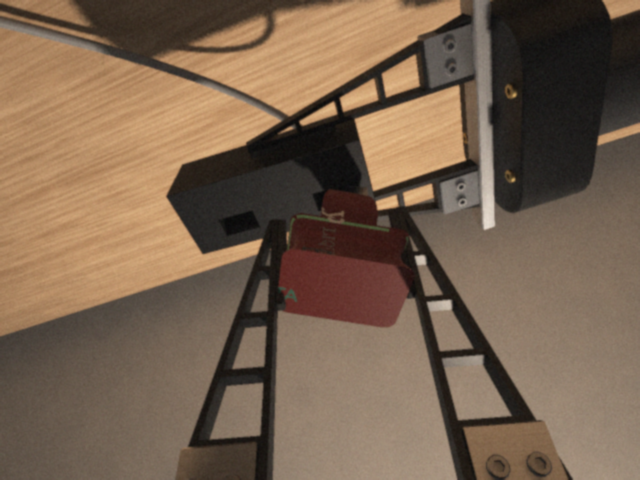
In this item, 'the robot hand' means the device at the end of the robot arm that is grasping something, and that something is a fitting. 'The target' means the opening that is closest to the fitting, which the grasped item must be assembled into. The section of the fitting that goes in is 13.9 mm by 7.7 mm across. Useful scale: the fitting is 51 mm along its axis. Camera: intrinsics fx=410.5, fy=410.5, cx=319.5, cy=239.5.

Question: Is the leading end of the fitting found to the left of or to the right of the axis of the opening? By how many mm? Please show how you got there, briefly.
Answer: Tip at [347, 192], opening at [333, 197]
Gap along the axis ≈ 1.8 mm
Pushed straight in, it lands at [346, 190]
Its miss has a component of 14.2 px to the right
Scale that way ≈ 2.61 px/mm
Offset = 14.2 / 2.61 = 5.4 mm
Answer: right, 5.4 mm
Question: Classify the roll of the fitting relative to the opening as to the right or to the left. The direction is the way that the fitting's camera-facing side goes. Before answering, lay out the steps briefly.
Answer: Across its tip, its midline runs from [329, 189] to [364, 195]
Matched to the opening, that would run from [330, 196] to [364, 188]
So it's rolled about 25° to the right
Answer: right
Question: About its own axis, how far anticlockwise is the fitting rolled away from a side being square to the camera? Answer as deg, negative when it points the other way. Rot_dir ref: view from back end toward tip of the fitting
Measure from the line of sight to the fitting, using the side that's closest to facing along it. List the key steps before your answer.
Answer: Across its tip, its midline runs from [329, 189] to [364, 195]
Square to the camera, that would run from [329, 191] to [364, 193]
So it's rolled about 8° clockwise
Answer: -8
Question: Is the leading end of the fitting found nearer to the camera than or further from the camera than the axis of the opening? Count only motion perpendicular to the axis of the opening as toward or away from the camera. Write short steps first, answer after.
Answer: Tip at [347, 192], opening at [333, 197]
Gap along the axis ≈ 1.8 mm
Pushed straight in, it lands at [346, 190]
Its miss has a component of 6.1 px nearer to the camera
Scale that way ≈ 2.22 px/mm
Offset = 6.1 / 2.22 = 2.7 mm
Answer: nearer
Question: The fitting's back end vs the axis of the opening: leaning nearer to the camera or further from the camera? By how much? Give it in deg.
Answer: further, 1 degree
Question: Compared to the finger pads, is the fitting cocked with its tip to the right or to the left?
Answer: right
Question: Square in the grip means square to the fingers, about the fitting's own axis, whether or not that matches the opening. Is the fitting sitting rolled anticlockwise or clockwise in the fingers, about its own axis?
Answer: clockwise
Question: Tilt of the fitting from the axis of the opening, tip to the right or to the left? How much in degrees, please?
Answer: right, 6 degrees
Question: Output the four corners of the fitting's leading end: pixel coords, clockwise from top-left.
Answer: [331, 181], [366, 187], [362, 203], [328, 197]
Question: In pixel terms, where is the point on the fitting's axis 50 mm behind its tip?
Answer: [342, 288]
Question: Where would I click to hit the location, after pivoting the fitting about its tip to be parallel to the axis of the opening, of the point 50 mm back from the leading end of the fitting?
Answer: [360, 285]
